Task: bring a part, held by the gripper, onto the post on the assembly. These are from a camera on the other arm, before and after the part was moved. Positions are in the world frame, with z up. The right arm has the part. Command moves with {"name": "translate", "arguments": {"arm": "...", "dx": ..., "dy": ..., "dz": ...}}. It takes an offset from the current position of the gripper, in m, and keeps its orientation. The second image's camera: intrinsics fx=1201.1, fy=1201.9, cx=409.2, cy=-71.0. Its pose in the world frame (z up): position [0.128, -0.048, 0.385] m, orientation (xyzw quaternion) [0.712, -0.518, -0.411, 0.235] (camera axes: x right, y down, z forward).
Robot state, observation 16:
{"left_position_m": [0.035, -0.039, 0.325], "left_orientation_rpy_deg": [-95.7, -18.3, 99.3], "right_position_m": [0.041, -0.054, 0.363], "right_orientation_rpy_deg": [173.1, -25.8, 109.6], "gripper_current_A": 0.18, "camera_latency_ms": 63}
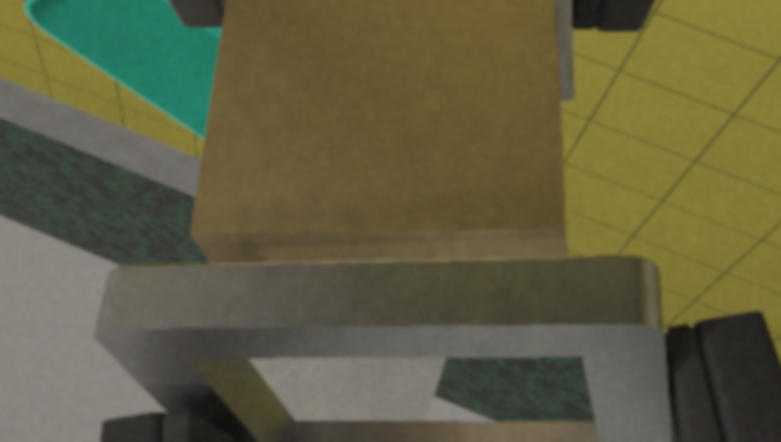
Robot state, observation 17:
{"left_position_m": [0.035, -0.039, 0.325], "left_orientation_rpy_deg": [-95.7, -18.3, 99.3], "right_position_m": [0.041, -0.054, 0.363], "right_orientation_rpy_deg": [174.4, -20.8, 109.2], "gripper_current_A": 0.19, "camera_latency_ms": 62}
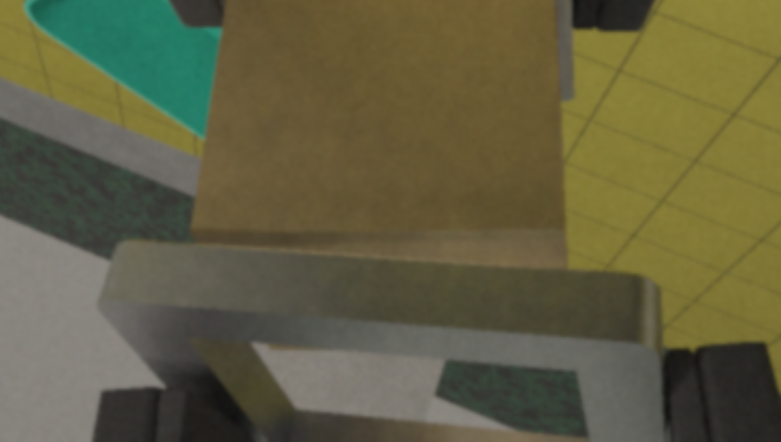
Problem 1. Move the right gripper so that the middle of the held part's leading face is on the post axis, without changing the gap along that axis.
{"name": "translate", "arguments": {"arm": "right", "dx": 0.001, "dy": 0.002, "dz": 0.000}}

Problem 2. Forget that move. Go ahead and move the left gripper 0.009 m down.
{"name": "translate", "arguments": {"arm": "left", "dx": 0.000, "dy": 0.000, "dz": -0.009}}
